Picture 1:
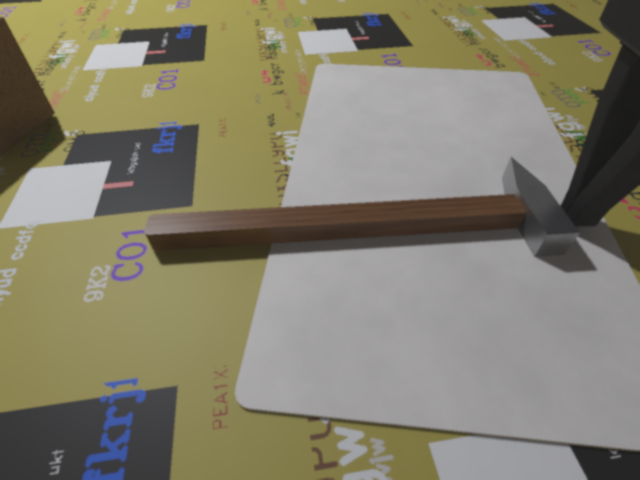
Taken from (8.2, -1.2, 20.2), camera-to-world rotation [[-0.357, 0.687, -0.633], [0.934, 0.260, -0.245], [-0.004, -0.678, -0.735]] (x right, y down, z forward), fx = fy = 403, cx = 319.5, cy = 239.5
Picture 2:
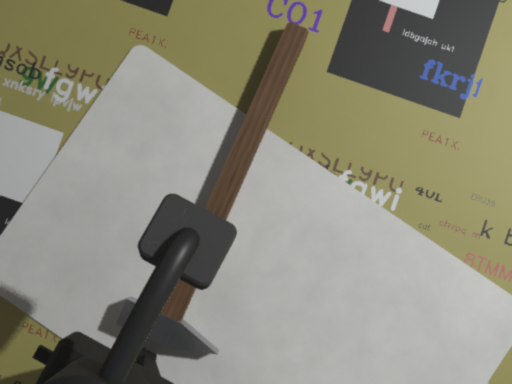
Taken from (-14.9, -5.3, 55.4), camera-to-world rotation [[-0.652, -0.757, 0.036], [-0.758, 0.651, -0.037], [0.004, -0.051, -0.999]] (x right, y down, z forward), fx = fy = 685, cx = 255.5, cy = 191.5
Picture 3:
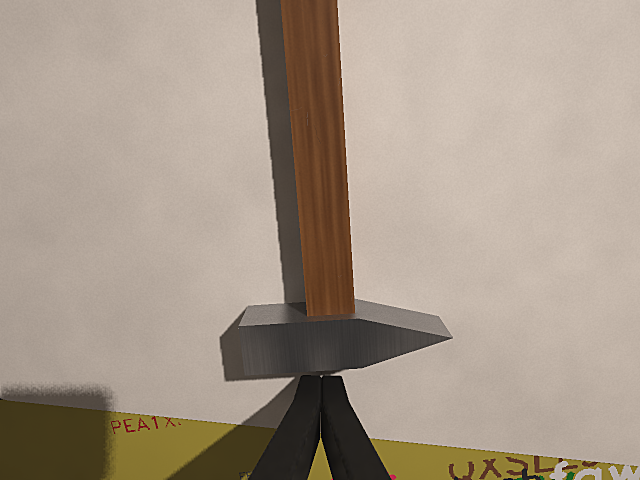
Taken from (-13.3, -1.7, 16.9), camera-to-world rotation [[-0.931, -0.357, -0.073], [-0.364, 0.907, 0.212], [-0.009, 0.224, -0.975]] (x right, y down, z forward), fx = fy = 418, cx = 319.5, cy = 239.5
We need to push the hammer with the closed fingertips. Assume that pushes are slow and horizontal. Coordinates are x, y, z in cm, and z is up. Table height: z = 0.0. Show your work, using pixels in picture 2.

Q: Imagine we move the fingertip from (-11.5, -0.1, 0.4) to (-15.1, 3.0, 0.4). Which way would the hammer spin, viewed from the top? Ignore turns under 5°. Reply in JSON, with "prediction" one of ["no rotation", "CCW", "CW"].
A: Center of mass: (174, 299)
Path: (176, 236) to (175, 296)
The line of the push goes through the center of mass.
The fingertip meets that side 66° from head-on, so it slides along it, and the force ends up left of the center of mass.
That turns it clockwise.
Answer: {"prediction": "CW"}
